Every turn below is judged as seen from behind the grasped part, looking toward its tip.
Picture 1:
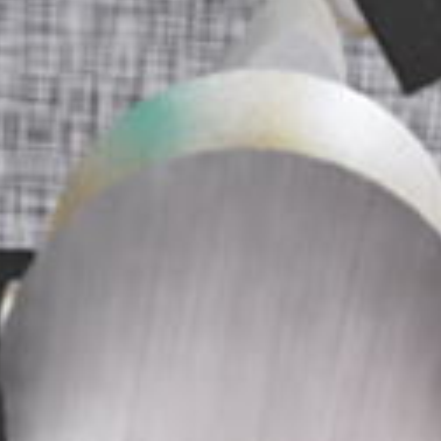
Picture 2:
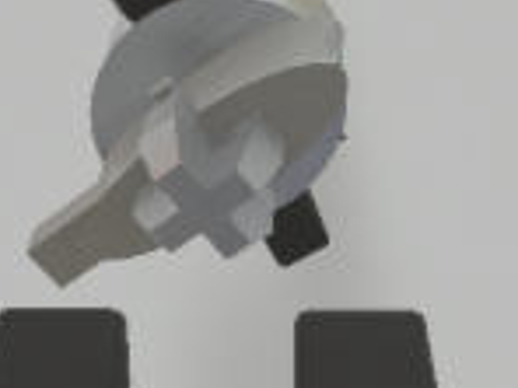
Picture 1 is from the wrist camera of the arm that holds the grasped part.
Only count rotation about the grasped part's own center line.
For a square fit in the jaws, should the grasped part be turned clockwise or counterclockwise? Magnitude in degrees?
counterclockwise, 9.8°
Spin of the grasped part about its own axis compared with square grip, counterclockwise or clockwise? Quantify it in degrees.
clockwise, 9.8°
